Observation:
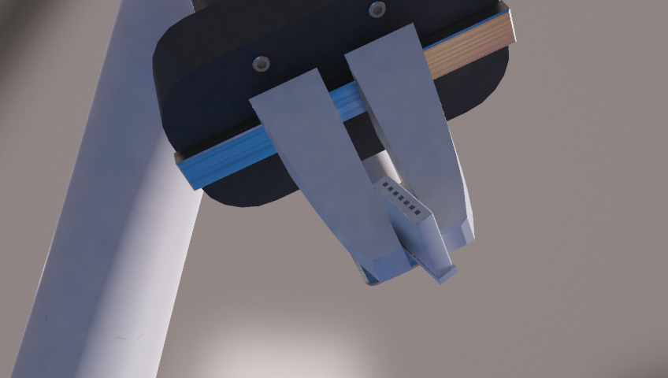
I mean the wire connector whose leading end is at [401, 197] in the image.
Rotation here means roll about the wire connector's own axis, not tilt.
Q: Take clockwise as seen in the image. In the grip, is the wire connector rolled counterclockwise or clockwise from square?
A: counterclockwise
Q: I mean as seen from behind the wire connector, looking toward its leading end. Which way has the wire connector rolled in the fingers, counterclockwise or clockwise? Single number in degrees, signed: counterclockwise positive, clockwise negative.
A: -16.2
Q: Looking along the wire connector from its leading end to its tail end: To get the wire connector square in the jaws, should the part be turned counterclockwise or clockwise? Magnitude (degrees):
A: clockwise, 16.2 degrees
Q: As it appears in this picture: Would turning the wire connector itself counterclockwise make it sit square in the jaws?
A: no
